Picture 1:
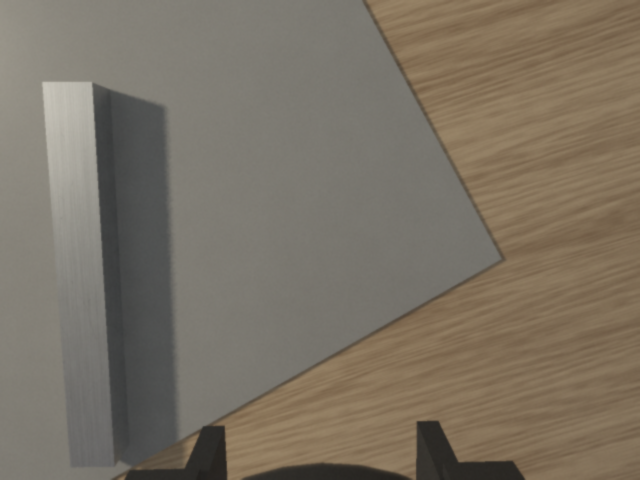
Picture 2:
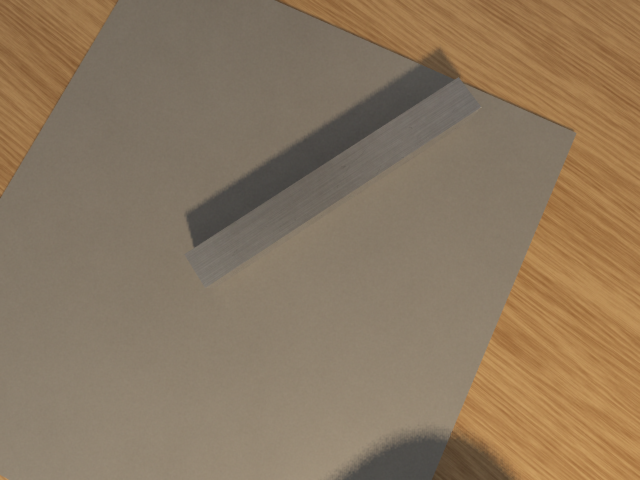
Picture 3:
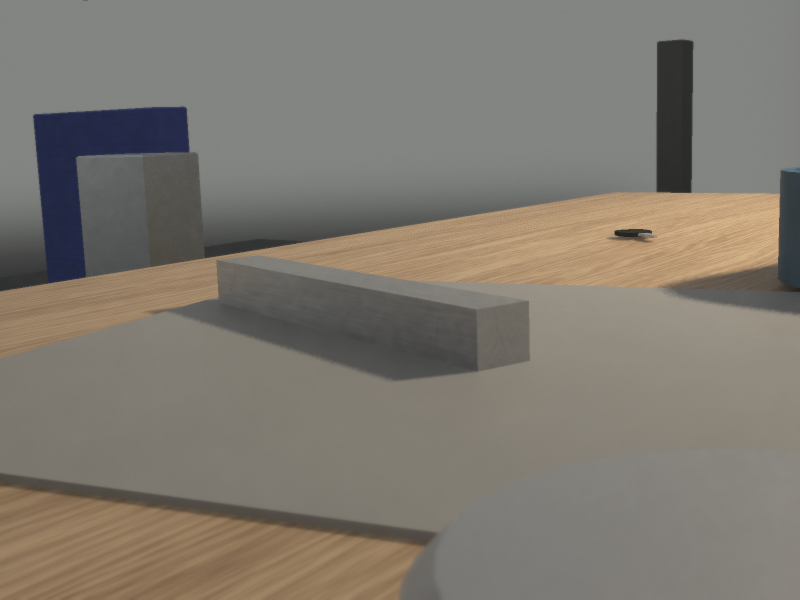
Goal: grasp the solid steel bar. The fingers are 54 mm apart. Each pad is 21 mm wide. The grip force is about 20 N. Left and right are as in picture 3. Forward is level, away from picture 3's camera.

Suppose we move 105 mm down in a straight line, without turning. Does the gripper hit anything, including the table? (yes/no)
no
